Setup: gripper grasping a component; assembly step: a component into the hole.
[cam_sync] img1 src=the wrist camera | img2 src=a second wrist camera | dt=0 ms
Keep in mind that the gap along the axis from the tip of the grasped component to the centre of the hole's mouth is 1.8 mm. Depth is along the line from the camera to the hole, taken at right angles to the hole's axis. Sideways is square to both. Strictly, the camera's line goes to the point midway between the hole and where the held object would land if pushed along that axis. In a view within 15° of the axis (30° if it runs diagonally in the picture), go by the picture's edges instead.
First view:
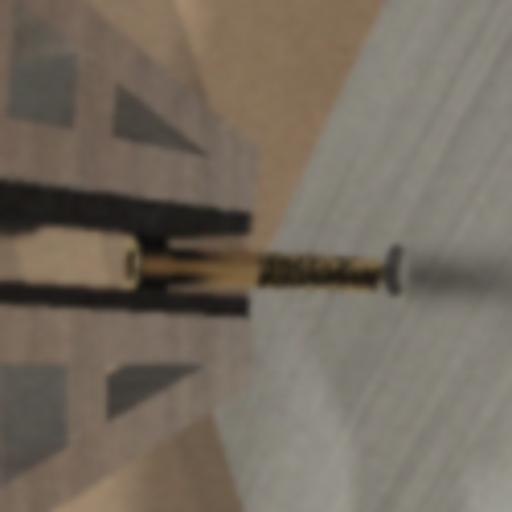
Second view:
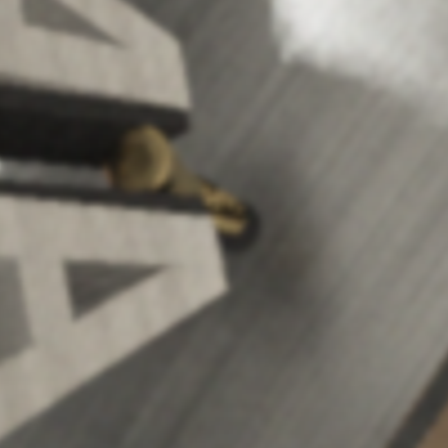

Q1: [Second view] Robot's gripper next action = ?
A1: It's lined up and straight, so push it straight in.
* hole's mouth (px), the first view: (395, 270)
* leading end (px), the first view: (375, 275)
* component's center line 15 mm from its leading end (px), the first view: (203, 268)
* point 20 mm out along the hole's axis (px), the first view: (165, 260)
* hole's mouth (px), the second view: (235, 226)
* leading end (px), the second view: (228, 216)
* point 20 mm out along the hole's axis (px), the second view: (149, 175)
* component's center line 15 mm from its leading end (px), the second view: (165, 178)
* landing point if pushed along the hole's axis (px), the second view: (234, 220)
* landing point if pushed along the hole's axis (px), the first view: (395, 276)
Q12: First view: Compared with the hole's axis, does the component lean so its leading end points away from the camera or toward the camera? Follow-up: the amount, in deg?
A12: 0°
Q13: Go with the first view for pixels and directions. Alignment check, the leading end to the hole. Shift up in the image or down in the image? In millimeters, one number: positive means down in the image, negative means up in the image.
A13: 0
